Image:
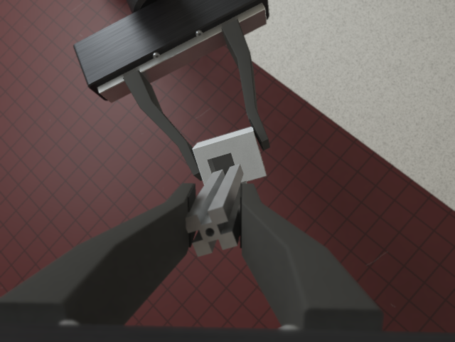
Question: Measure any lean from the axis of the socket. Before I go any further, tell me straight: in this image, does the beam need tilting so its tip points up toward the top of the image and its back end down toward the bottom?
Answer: No

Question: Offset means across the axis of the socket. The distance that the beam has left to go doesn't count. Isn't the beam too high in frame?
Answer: Yes

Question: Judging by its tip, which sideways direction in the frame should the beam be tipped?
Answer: Left

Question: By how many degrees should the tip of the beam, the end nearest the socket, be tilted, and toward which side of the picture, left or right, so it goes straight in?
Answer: 5° to the left

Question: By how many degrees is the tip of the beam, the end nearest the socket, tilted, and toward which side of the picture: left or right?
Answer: 5° to the right

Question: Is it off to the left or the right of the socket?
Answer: right

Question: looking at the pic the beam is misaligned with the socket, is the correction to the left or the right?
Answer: to the left

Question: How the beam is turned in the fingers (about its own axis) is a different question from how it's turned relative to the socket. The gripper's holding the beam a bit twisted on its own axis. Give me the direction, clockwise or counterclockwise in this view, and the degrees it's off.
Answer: Counterclockwise, 20°

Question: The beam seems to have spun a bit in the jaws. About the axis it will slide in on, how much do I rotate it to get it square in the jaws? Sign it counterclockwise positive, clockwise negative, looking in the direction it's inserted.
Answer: -20°
